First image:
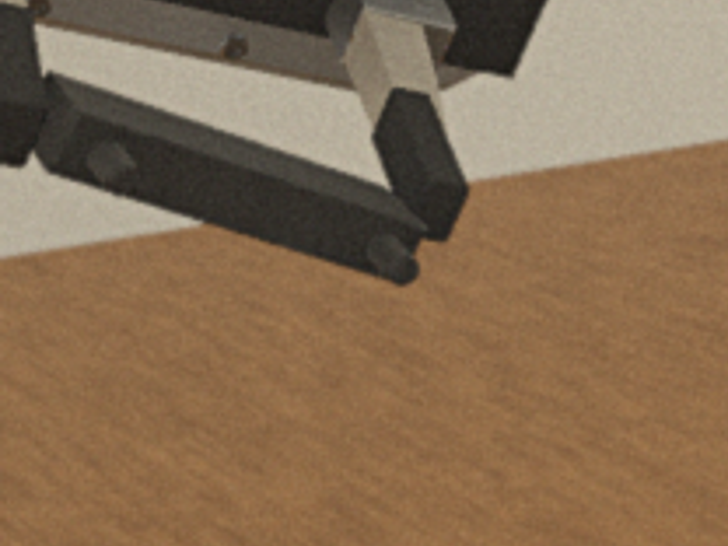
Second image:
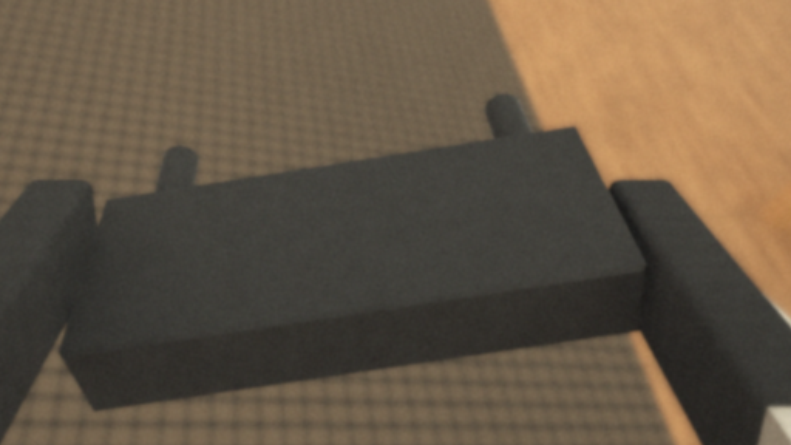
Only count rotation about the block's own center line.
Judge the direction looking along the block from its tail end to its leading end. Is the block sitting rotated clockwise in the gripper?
no
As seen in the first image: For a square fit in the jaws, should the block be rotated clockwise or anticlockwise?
anticlockwise
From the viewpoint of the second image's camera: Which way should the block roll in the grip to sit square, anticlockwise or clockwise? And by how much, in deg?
clockwise, 9°
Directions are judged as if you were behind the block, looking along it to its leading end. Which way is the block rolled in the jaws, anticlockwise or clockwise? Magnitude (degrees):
anticlockwise, 9°
